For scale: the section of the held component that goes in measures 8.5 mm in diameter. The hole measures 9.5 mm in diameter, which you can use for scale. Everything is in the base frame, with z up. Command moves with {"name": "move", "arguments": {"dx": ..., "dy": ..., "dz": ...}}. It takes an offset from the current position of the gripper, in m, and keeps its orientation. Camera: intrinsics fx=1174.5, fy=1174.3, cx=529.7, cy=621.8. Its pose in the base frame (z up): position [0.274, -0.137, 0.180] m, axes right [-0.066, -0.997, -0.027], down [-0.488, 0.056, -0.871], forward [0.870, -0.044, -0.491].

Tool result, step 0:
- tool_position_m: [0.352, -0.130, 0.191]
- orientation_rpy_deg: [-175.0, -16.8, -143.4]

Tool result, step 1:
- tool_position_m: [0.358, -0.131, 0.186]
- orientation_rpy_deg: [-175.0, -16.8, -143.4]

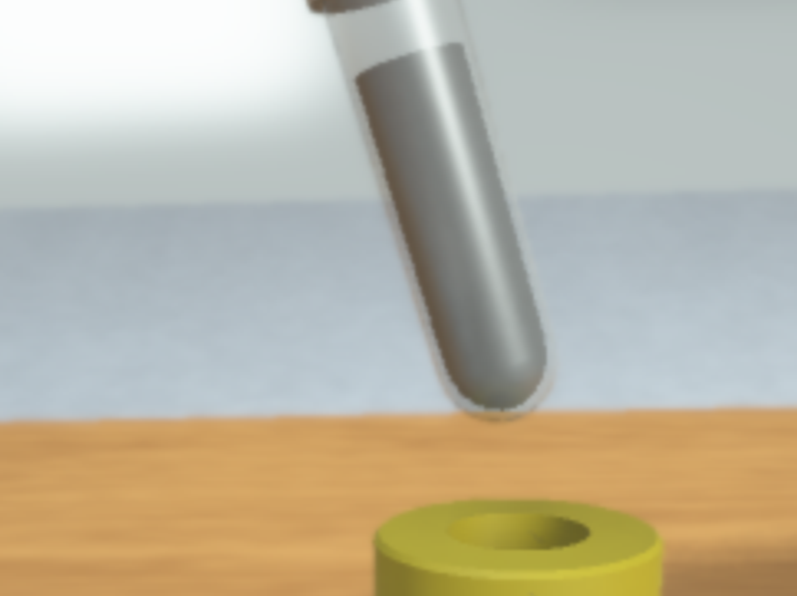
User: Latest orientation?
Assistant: [-175.0, -16.8, -143.4]
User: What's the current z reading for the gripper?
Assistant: 0.186
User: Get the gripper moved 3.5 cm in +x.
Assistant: {"name": "move", "arguments": {"dx": 0.035, "dy": 0.000, "dz": 0.000}}
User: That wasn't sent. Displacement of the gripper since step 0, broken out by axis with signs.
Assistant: [0.006, -0.001, -0.005]
